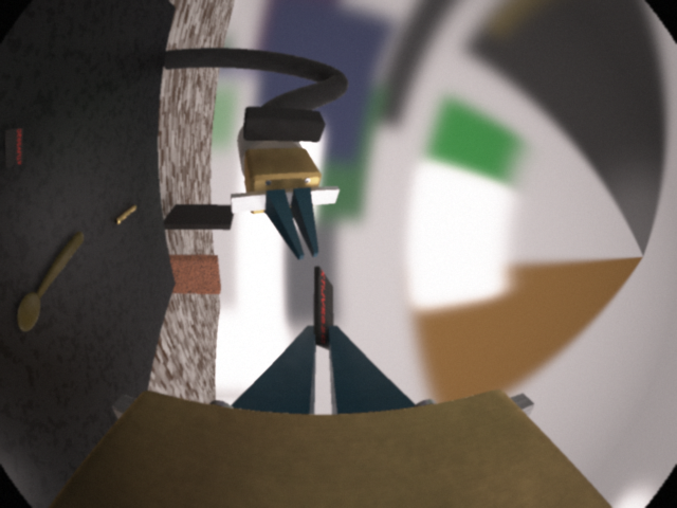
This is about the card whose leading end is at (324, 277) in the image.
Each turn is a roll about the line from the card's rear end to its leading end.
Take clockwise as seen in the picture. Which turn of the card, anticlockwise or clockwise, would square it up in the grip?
Clockwise
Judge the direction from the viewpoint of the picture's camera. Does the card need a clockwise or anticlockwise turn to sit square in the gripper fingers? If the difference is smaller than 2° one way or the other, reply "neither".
Clockwise
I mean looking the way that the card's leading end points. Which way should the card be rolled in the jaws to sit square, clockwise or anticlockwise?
Clockwise
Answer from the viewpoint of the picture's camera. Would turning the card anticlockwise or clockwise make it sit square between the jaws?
Clockwise
